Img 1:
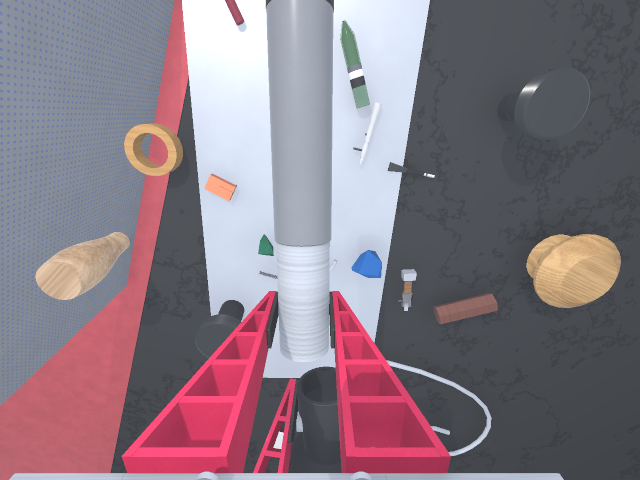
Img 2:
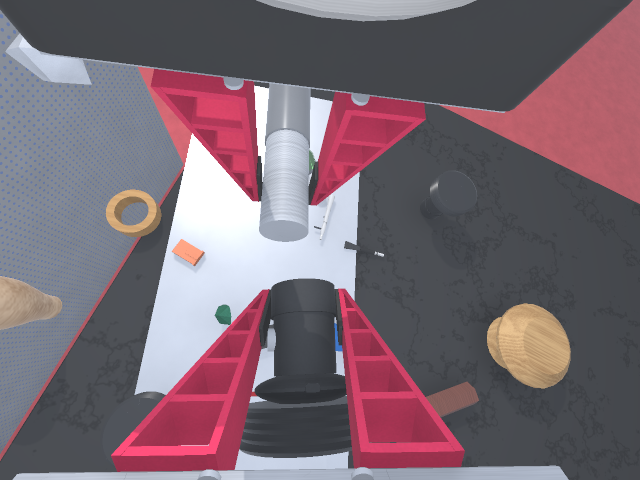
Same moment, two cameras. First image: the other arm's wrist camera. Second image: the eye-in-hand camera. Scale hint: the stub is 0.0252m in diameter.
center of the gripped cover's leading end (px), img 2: (303,287)

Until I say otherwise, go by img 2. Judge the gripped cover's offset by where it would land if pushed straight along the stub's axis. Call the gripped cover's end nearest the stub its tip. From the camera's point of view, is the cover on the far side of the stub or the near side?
The far side

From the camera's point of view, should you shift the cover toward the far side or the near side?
The near side
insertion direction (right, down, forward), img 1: [0.00, -0.97, -0.23]
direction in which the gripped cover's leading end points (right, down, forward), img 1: [-0.04, -0.97, -0.23]
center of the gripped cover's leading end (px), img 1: (325,384)
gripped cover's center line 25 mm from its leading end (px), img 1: (326,421)
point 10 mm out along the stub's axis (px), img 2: (283,249)
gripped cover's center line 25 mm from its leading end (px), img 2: (304,340)
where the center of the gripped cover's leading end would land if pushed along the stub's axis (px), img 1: (325,340)
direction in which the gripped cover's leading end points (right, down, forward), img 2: [-0.05, -0.91, 0.41]
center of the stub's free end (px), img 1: (304,346)
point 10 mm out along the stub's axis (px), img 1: (304,364)
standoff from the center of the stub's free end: 27.3 mm

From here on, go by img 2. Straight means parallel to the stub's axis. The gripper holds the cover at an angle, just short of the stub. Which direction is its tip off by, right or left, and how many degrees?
Left, 2 degrees

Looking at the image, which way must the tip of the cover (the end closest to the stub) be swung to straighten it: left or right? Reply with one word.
right
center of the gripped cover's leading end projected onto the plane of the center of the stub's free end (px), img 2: (303,238)

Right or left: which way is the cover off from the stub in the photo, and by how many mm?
Right, 10.4 mm
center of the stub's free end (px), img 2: (283,231)

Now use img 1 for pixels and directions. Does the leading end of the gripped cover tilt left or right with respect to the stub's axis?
left

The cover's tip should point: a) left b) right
b
